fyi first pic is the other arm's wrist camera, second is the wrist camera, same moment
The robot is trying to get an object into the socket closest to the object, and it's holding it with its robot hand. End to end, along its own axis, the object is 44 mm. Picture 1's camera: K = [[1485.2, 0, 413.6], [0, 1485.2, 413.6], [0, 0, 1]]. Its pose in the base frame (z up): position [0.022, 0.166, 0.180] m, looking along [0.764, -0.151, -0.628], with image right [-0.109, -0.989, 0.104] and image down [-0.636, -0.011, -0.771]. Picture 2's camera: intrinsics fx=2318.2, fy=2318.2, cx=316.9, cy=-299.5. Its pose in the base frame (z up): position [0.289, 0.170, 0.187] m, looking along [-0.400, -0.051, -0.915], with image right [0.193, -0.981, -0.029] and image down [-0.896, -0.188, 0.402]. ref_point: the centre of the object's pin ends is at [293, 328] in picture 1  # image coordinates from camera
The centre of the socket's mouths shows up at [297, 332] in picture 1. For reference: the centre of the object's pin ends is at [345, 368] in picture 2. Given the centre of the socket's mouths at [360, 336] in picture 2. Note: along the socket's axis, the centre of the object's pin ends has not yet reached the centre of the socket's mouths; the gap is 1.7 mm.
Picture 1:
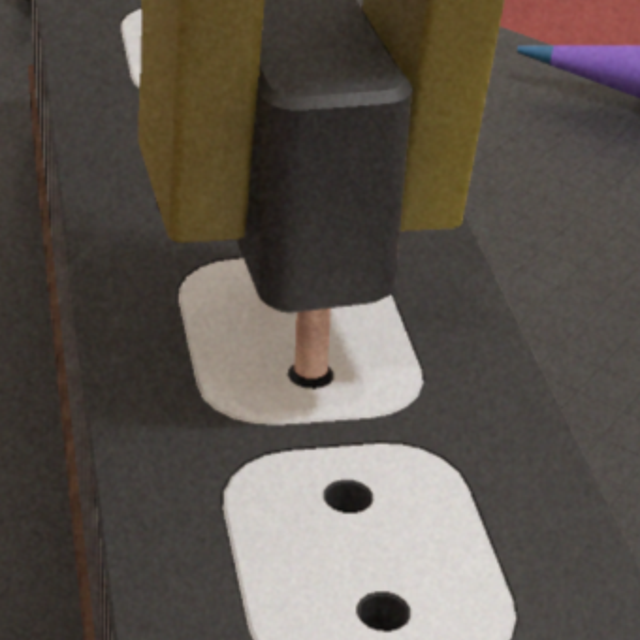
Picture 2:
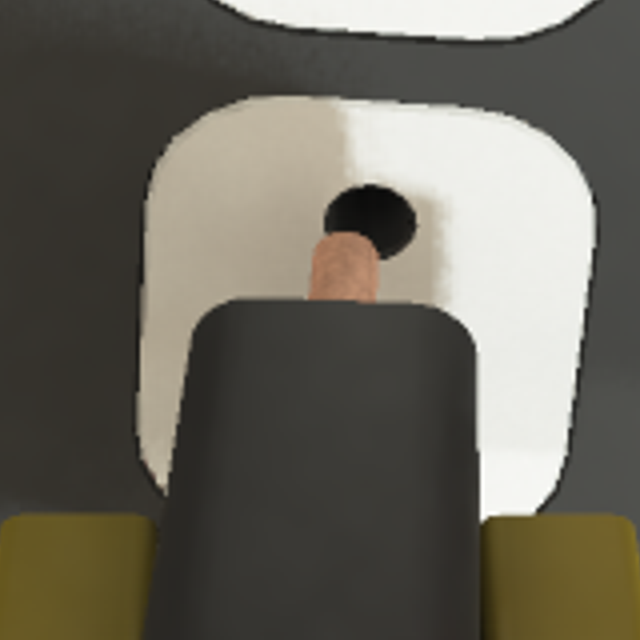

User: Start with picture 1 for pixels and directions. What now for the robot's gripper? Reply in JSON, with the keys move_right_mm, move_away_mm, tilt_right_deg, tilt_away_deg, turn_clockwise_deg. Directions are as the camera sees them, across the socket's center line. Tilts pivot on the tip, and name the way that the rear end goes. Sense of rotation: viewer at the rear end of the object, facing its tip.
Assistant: {"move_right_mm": 0.6, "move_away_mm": 1.5, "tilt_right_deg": 2, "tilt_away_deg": 0, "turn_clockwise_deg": 3}
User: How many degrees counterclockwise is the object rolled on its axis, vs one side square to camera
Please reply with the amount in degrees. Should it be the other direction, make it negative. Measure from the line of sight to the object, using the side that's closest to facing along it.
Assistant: 14.9
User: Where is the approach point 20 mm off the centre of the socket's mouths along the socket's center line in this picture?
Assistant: [306, 207]
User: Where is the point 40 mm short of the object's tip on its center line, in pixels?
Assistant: [302, 56]
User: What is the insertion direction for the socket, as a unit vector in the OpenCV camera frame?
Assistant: [-0.10, 0.77, 0.63]
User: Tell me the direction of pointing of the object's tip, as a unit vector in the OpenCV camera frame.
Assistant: [-0.08, 0.77, 0.63]
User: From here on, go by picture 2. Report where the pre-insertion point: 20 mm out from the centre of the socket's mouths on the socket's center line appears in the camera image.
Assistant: [356, 551]
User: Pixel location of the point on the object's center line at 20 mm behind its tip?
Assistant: [329, 587]
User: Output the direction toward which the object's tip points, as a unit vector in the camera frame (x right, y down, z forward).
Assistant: [0.06, -0.40, 0.92]
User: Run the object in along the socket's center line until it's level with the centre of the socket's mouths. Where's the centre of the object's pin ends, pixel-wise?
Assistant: [345, 351]
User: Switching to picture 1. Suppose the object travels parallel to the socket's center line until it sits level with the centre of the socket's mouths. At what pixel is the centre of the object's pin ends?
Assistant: [292, 338]
